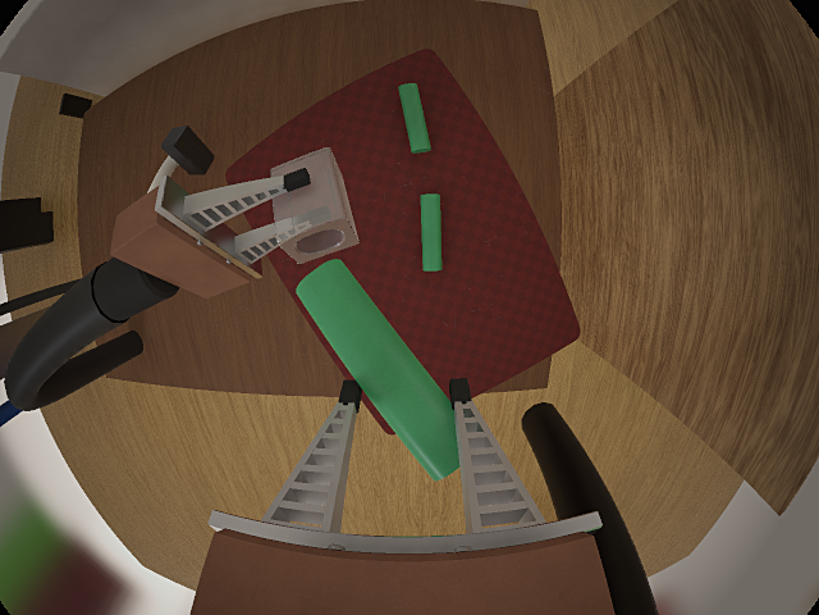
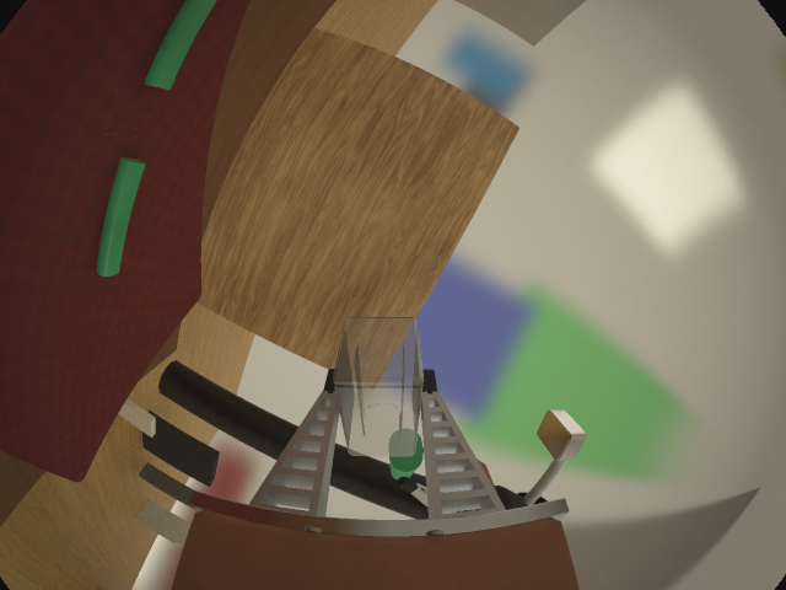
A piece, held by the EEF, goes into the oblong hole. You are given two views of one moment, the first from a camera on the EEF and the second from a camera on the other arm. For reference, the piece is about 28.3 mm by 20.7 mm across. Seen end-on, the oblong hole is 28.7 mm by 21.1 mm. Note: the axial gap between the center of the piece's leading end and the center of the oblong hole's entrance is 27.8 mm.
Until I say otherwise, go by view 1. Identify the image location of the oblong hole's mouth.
(320, 242)
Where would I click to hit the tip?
(319, 278)
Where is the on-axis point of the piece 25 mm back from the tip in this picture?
(346, 316)
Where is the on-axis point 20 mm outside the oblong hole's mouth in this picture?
(326, 273)
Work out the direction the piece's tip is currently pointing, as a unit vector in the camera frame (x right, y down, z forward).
[-0.61, -0.77, 0.20]
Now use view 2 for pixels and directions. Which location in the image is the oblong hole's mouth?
(382, 424)
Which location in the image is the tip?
(405, 449)
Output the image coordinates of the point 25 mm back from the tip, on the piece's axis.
(404, 455)
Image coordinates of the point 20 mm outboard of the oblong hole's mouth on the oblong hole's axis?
(383, 442)
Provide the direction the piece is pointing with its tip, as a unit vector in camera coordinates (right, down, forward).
[0.00, -0.60, -0.80]
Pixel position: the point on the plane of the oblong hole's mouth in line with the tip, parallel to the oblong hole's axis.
(407, 424)
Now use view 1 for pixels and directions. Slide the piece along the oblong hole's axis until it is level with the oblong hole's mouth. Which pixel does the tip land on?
(311, 232)
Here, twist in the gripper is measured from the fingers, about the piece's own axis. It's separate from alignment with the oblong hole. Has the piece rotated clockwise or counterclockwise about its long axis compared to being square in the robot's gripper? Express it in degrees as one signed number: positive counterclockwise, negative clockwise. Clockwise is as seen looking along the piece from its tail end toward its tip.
0.7
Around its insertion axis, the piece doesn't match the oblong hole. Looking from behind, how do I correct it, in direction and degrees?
Counter-clockwise by 2.6°
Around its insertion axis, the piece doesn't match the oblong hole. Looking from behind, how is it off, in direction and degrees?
Clockwise by 2.6°
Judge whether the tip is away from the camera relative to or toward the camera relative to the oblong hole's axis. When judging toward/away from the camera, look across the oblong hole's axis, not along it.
toward
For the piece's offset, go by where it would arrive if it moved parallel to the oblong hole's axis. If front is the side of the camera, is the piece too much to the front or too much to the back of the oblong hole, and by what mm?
Too much to the front, 13.1 mm.
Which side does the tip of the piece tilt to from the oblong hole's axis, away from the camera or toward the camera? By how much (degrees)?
5.7 degrees away
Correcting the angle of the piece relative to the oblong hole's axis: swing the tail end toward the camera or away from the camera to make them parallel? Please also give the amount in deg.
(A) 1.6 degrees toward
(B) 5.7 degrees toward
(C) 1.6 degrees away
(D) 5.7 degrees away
D
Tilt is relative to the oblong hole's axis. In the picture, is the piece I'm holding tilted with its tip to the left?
Yes
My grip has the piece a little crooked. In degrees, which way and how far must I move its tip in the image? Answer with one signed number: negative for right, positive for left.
-20.4°
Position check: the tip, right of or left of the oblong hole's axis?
left
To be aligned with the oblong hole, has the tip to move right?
yes
